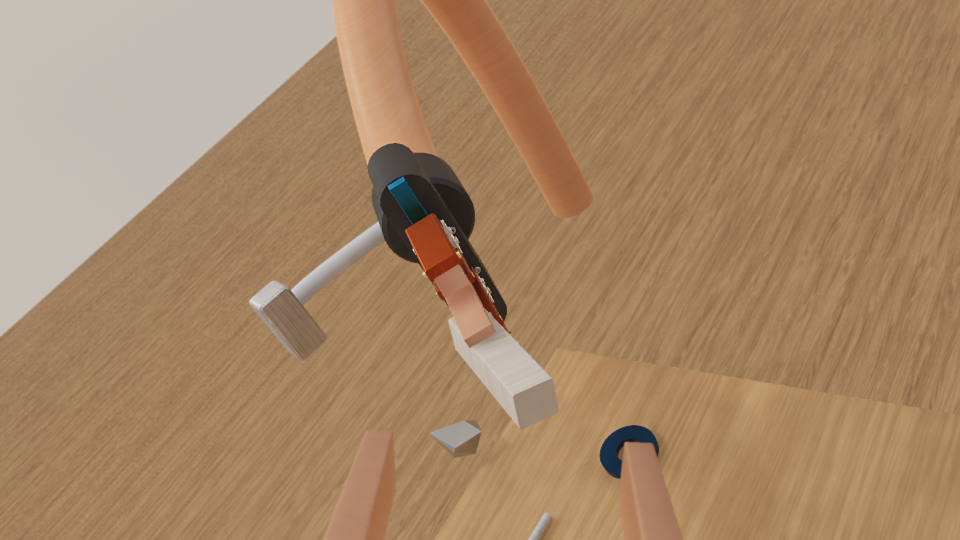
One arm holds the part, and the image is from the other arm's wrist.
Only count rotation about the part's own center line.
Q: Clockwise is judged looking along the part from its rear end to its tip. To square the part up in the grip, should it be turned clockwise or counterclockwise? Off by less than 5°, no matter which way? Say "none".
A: clockwise
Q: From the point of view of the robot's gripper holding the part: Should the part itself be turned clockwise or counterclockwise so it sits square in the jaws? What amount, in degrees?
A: clockwise, 17°
